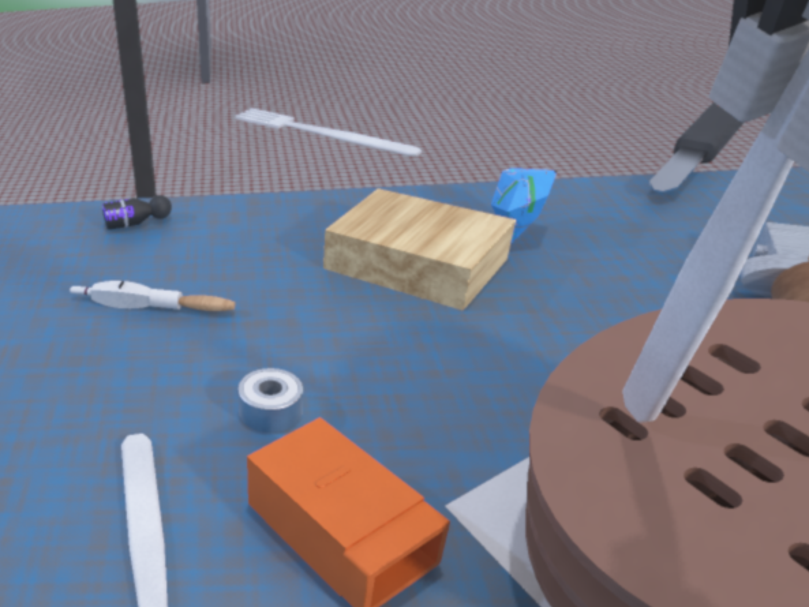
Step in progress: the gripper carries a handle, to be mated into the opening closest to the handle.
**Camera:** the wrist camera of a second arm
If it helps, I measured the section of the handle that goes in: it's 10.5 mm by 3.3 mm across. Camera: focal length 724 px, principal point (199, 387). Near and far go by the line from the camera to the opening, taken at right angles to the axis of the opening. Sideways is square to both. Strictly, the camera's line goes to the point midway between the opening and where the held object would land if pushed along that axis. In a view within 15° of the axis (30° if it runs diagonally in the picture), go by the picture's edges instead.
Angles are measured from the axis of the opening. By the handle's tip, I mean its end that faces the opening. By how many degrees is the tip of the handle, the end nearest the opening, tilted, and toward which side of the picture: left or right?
9° to the left
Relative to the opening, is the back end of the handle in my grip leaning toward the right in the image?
Yes
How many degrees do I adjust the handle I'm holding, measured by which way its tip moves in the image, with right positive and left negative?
9°
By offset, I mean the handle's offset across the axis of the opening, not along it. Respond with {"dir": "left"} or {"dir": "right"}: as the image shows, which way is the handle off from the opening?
{"dir": "right"}
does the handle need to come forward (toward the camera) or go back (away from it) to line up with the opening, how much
forward, 1.2 mm
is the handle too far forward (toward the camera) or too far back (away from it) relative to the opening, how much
too far back, 1.2 mm
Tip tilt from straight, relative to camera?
8° away from the camera.
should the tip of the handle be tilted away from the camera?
no
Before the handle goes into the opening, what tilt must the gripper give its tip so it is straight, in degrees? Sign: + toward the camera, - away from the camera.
+8°
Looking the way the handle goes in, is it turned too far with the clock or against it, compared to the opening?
With it
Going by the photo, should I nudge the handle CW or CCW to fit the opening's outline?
Nudge it 10° CCW.
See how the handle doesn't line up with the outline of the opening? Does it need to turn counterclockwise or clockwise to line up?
counterclockwise
